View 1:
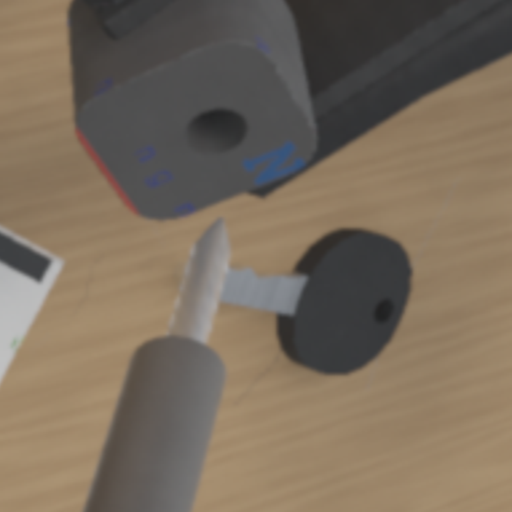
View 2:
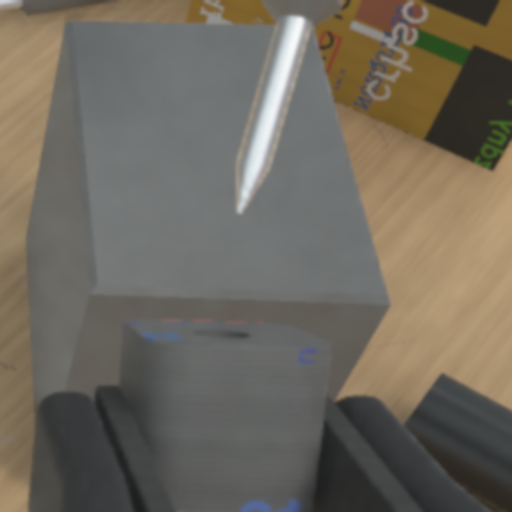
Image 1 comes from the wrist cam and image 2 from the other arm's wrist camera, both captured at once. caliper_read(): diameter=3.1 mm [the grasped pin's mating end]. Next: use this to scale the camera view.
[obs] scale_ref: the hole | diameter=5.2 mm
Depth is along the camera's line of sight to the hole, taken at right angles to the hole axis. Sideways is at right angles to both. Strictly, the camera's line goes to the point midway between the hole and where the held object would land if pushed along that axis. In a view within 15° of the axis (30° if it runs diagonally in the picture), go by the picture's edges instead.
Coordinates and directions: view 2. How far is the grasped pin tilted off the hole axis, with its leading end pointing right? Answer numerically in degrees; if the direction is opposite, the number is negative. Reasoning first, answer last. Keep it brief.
Leading end at [239, 213]
10 mm back along its center line: [269, 109]
If it were straight, that would be at [249, 103]
The difference has a component of 20.5 px right
At about 11.51 px/mm, that's 20.5 / 11.51 = 1.8 mm
Its rear end leans asin(1.8 / 10) = 10° that way, so its leading end points left
Answer: -10

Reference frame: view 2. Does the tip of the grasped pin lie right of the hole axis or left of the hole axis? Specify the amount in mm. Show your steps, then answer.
Leading end at [239, 213], hole at [221, 334]
Gap along the axis ≈ 11.4 mm
Pushed straight in, it lands at [227, 333]
Its miss has a component of 5.6 px right
Scale that way ≈ 11.04 px/mm
Offset = 5.6 / 11.04 = 0.5 mm
Answer: right, 0.5 mm

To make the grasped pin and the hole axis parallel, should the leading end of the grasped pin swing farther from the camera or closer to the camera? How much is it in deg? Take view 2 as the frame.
farther, 13 deg

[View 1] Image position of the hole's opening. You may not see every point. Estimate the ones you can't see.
[215, 132]

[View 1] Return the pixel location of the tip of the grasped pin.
[220, 218]

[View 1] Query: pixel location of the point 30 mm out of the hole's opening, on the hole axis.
[252, 388]

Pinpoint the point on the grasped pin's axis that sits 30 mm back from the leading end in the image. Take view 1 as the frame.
[152, 459]

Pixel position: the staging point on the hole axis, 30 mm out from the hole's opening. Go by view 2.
[253, 3]

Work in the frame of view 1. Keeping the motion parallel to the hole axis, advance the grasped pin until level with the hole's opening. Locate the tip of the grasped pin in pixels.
[208, 129]

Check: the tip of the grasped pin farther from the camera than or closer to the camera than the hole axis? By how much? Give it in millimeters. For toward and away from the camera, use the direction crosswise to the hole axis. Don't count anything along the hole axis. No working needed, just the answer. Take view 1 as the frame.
closer, 0.5 mm
